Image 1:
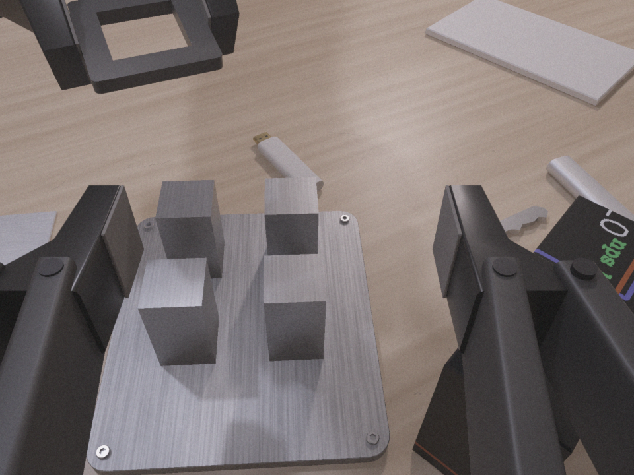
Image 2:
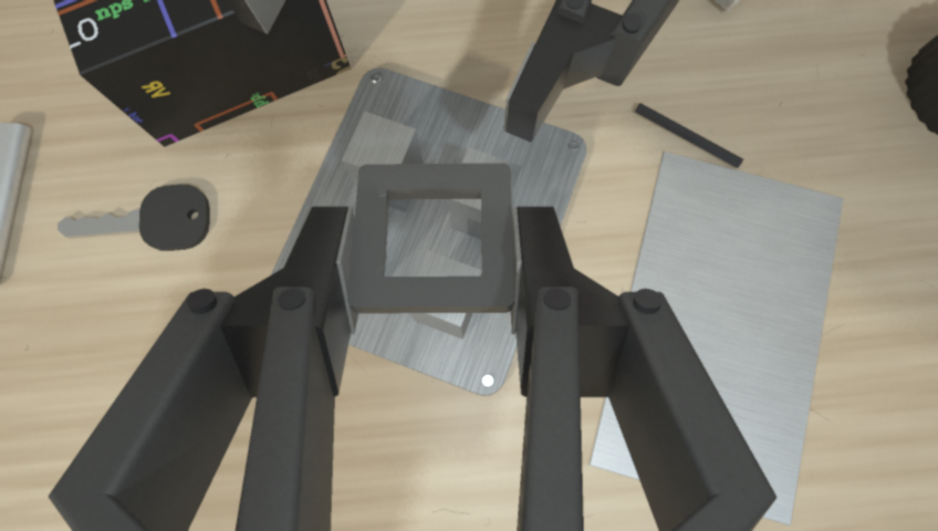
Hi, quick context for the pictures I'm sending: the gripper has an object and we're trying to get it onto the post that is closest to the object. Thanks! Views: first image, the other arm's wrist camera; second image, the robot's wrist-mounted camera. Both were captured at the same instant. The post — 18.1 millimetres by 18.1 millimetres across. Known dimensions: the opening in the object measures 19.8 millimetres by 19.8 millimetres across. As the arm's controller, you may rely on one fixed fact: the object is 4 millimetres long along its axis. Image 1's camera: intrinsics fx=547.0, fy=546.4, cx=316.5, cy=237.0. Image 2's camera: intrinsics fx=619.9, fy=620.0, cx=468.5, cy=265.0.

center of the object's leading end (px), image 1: (146, 42)
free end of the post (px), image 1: (185, 198)
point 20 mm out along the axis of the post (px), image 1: (175, 152)
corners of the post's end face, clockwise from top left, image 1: (162, 181), (214, 179), (210, 216), (155, 218)
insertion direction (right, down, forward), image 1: [-0.02, 0.67, 0.74]
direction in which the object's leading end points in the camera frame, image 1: [-0.09, 0.54, 0.84]
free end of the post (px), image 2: (443, 287)
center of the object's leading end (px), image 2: (434, 240)
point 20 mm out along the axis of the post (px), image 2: (439, 273)
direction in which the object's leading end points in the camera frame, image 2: [0.02, 0.40, 0.92]
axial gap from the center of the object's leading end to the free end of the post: 57 mm
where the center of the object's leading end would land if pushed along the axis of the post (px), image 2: (446, 291)
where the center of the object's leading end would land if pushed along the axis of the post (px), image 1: (182, 196)
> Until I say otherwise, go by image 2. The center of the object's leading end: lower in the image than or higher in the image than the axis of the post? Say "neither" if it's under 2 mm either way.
neither
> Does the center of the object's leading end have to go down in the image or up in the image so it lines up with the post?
up
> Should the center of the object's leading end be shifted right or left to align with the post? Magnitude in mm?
1 mm left
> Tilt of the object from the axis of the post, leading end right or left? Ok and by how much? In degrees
0.5° right
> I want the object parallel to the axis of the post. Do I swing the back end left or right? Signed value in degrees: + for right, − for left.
+0.5
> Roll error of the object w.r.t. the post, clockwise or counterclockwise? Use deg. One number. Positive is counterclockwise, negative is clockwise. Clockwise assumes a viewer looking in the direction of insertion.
+20.7
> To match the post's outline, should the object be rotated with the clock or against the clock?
with
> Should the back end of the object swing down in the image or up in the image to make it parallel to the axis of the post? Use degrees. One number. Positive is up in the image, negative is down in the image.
-10.2
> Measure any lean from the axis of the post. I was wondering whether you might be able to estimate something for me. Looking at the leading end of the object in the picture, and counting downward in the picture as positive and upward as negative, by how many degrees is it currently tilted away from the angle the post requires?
+10.2°
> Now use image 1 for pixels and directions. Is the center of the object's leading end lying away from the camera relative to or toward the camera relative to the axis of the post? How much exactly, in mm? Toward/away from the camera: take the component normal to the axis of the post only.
1 mm away
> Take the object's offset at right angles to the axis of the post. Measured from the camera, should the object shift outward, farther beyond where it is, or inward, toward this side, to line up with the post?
Inward
